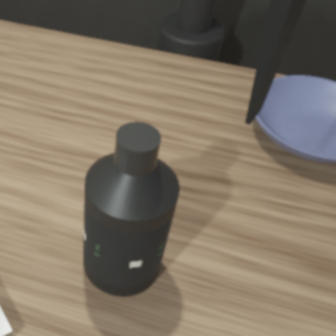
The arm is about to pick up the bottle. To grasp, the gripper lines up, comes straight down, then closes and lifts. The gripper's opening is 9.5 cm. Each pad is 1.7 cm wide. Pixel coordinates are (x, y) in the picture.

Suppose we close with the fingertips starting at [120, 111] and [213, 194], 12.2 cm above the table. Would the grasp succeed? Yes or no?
No
